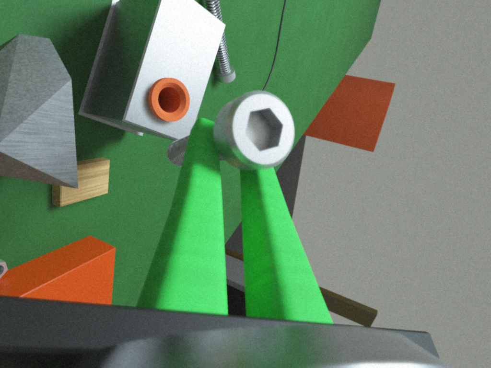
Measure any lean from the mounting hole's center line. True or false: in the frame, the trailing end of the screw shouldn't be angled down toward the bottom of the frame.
False
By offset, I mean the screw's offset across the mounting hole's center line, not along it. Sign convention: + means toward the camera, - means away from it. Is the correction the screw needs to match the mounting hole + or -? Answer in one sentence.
The correction is -.
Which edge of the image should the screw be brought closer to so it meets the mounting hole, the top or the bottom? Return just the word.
top
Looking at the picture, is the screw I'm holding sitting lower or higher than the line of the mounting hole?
lower
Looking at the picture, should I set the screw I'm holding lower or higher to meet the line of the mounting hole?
higher
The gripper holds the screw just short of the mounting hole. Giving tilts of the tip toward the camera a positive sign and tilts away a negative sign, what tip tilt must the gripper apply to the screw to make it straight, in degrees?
+18°
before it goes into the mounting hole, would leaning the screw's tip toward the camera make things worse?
no
